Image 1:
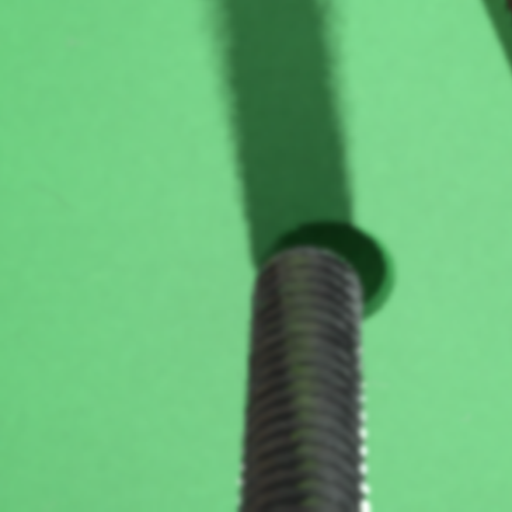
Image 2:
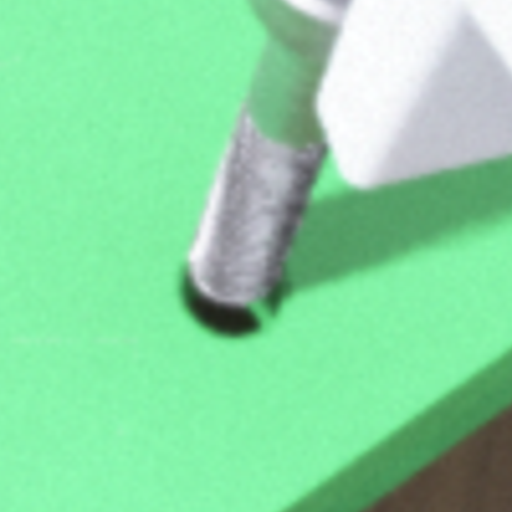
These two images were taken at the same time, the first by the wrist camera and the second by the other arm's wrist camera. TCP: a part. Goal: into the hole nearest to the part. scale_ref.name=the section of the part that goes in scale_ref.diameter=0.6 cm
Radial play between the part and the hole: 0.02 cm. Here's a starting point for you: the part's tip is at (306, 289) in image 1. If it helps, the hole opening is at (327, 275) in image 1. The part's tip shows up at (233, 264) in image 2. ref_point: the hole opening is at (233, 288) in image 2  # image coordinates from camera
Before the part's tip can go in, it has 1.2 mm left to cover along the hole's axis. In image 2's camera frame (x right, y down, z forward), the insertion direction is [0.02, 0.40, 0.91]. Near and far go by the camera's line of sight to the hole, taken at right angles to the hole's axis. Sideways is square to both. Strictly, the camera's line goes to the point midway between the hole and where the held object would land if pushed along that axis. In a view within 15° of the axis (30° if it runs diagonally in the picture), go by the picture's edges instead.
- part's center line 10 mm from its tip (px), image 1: (303, 438)
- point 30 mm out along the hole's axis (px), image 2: (310, 67)
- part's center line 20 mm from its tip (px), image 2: (290, 115)
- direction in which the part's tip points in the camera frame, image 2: [-0.01, 0.42, 0.91]
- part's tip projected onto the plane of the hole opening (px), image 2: (230, 272)
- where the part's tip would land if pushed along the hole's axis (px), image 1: (306, 272)
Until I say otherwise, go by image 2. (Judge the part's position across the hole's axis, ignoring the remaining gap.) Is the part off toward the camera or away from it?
away
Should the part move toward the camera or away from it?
toward
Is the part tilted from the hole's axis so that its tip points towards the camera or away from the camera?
towards
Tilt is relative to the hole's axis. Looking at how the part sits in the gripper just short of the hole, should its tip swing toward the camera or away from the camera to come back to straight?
Its tip should swing 2° away from the camera.
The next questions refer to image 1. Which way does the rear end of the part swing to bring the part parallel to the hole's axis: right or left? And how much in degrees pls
1° right
